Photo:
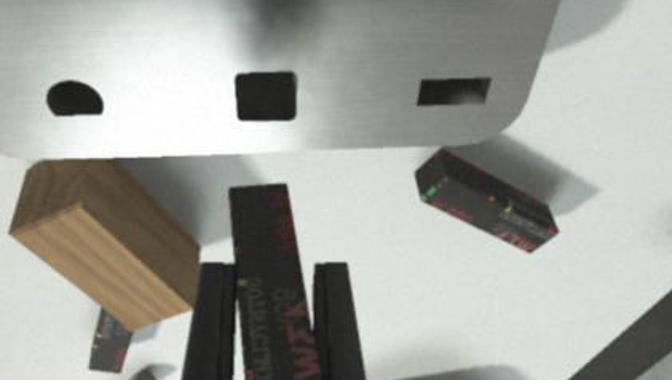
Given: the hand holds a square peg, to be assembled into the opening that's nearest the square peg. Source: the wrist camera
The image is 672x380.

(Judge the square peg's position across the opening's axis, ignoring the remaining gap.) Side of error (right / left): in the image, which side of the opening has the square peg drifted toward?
Left
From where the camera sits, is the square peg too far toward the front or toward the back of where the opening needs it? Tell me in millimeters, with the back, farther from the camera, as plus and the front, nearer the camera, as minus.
+8.0 mm
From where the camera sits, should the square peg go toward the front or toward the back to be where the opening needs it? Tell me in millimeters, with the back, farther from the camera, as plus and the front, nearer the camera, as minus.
-8.0 mm
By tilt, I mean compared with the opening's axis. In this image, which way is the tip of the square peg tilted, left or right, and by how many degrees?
Left, 3.8 degrees
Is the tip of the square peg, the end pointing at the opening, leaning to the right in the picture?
No
